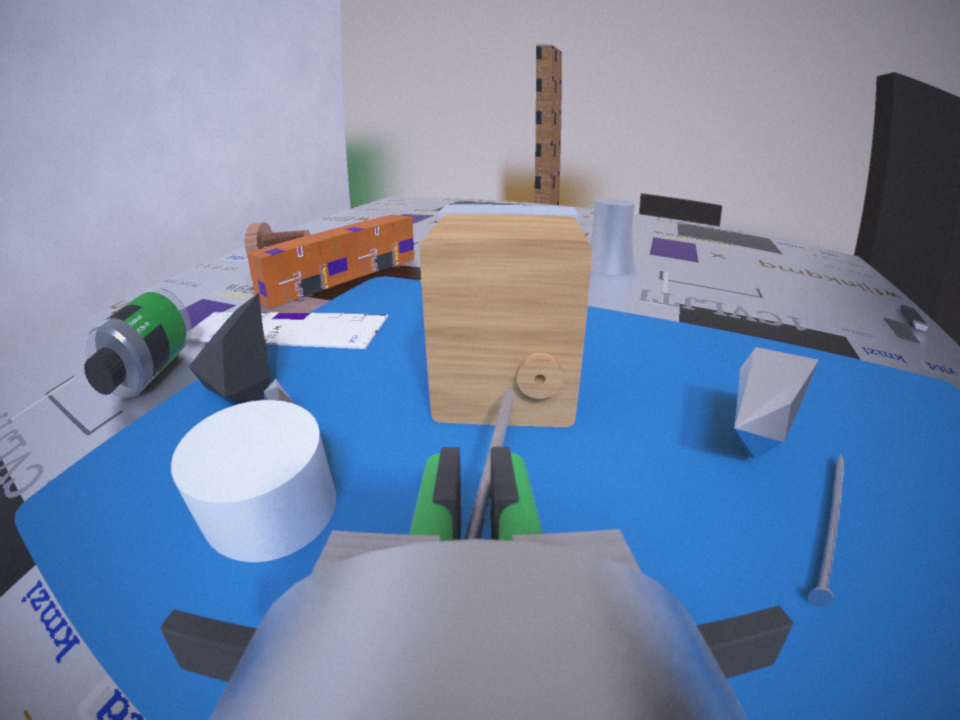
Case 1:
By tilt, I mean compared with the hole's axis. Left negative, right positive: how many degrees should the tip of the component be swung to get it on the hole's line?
-6°

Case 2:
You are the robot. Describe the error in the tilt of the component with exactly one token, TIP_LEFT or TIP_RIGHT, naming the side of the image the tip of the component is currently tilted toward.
TIP_RIGHT

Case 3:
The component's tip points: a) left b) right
b

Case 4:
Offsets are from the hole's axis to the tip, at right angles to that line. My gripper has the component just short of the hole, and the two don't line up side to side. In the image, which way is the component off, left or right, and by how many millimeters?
Left, 11 mm
